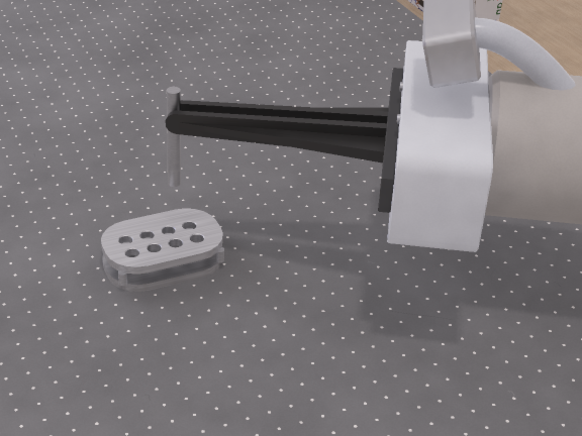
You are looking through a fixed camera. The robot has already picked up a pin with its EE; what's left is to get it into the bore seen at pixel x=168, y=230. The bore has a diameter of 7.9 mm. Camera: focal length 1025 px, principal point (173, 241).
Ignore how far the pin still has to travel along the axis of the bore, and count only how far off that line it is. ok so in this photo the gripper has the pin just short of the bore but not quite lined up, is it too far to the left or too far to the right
too far to the right

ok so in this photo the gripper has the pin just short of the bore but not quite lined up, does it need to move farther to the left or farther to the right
farther to the left

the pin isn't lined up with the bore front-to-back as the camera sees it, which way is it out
back, away from the camera

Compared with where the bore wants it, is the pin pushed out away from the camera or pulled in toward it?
Pushed out

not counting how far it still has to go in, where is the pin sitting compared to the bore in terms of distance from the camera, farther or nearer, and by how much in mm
farther, 8.2 mm

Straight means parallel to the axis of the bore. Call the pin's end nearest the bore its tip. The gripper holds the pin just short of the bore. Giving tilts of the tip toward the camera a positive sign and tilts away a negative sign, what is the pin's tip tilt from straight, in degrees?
-2°
